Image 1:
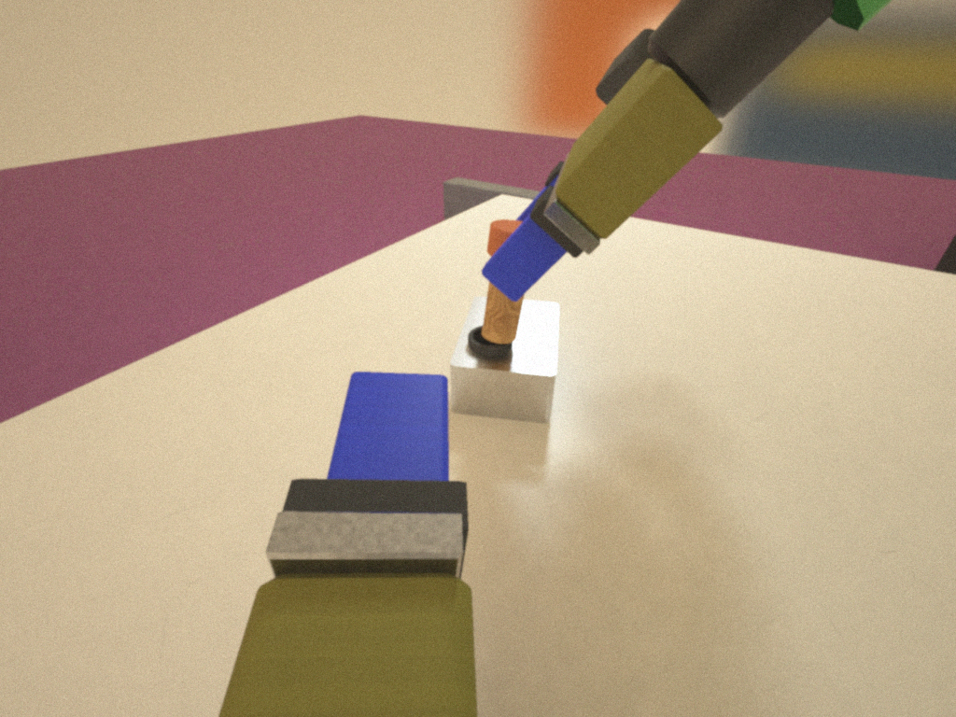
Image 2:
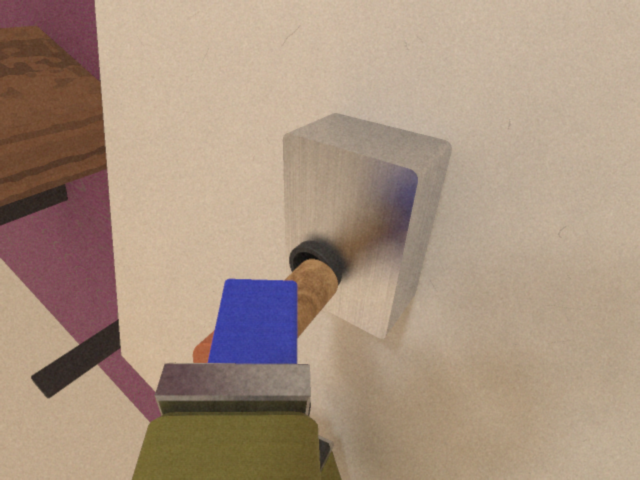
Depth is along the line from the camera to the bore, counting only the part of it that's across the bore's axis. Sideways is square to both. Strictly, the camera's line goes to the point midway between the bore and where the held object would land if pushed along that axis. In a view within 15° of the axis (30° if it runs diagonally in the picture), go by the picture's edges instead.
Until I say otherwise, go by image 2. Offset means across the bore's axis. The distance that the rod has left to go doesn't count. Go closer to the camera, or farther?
Farther.

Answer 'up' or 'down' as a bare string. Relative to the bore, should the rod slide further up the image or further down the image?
up

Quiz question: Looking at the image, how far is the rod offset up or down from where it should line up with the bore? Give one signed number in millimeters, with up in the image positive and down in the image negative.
-4.2 mm

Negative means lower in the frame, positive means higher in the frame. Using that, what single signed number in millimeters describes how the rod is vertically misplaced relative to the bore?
-4.2 mm

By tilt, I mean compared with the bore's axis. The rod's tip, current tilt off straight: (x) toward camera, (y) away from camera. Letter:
y

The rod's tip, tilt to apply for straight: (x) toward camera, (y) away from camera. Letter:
x

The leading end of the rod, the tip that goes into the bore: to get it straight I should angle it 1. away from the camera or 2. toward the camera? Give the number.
2
